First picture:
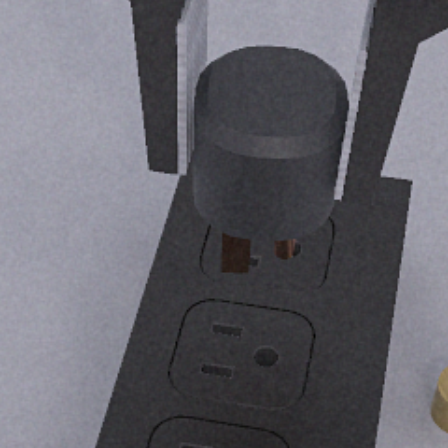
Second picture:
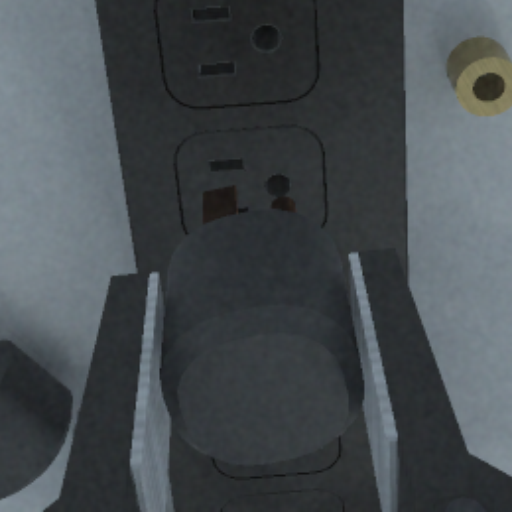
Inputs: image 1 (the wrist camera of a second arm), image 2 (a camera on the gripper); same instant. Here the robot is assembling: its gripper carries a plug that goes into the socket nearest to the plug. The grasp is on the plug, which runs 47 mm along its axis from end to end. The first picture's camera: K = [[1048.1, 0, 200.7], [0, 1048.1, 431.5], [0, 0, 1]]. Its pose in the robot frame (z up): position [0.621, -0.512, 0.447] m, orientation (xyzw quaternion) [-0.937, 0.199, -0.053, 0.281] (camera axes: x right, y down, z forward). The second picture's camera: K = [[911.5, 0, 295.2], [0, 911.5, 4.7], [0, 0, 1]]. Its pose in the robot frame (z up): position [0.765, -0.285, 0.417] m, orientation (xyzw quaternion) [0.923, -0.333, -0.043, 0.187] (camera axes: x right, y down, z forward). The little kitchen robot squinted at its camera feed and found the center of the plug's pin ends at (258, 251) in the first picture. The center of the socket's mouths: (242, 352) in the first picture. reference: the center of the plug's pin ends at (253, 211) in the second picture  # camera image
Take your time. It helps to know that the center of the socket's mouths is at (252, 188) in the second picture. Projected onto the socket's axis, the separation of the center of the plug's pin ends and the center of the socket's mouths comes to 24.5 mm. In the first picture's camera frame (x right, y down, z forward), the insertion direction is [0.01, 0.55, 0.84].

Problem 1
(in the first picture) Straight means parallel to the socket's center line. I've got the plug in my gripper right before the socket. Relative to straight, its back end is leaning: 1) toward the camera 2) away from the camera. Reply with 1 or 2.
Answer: 1
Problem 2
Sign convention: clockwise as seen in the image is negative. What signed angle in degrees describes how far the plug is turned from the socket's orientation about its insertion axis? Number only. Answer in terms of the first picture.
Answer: 8
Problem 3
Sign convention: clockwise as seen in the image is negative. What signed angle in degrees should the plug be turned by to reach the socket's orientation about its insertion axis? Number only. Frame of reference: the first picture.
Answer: -8
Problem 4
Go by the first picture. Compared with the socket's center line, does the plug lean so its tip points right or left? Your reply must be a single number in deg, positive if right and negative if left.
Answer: -1
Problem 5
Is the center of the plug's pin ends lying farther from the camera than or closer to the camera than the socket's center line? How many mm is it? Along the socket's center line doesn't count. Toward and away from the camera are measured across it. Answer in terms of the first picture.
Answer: Farther, 10.6 mm
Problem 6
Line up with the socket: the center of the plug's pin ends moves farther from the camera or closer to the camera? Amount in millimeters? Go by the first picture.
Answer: Closer, 10.6 mm
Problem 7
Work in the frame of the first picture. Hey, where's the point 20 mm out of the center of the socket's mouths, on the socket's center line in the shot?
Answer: (244, 299)
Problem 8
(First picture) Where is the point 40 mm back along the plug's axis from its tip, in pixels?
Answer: (270, 116)
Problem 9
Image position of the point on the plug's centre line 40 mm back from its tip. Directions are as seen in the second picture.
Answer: (262, 367)
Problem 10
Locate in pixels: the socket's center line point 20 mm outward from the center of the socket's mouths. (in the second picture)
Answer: (252, 243)
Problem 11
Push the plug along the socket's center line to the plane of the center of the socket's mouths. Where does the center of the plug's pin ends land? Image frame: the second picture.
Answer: (253, 146)
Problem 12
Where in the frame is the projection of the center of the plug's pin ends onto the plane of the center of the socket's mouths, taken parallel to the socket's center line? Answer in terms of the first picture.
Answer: (254, 319)
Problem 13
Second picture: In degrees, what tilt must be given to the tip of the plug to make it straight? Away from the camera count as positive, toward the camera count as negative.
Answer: +2°
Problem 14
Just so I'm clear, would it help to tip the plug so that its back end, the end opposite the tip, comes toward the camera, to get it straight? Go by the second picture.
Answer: Yes
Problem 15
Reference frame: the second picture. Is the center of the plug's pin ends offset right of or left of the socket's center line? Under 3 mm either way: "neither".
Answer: neither
